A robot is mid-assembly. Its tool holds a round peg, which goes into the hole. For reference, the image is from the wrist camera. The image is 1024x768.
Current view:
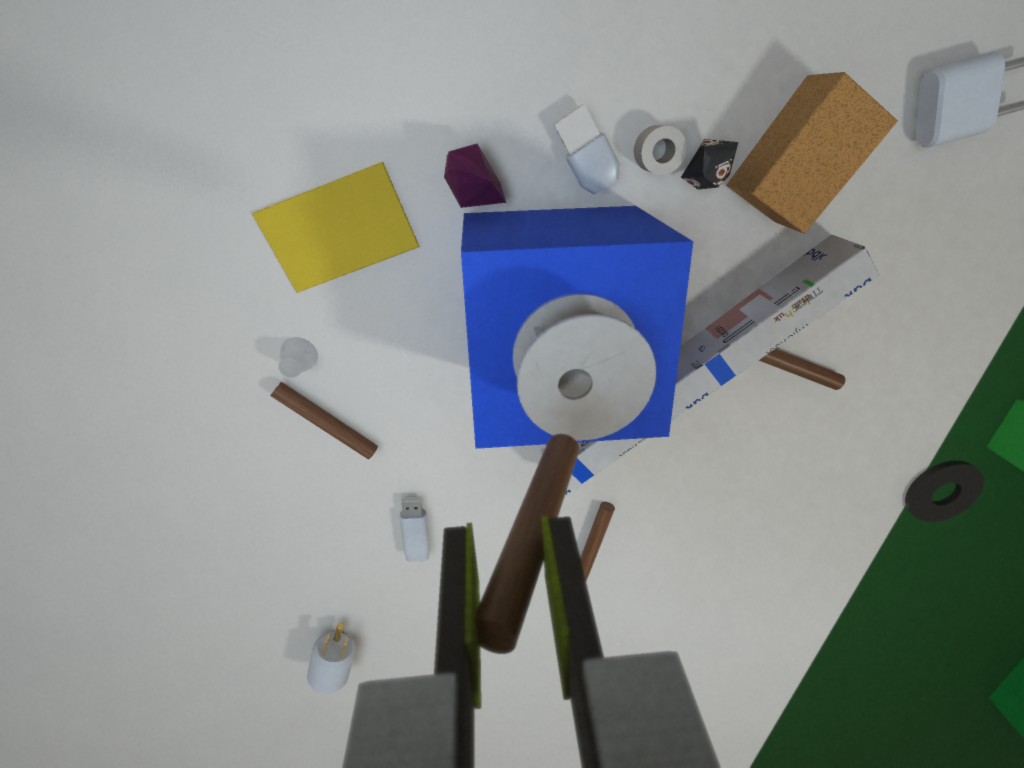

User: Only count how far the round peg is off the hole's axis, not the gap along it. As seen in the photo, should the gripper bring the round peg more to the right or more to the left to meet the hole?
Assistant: It should bring it more to the right.

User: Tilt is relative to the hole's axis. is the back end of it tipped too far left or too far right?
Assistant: left

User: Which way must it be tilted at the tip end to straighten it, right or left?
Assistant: left

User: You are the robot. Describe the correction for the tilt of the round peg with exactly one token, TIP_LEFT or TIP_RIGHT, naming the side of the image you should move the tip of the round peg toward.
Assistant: TIP_LEFT
